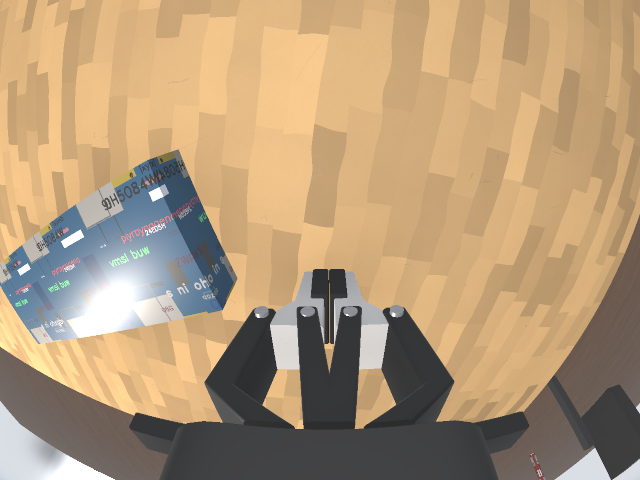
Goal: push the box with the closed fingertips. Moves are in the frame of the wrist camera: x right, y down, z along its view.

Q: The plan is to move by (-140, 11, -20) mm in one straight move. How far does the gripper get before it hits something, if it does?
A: About 33 mm

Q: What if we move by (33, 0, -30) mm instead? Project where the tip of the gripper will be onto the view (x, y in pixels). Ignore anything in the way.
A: (427, 306)
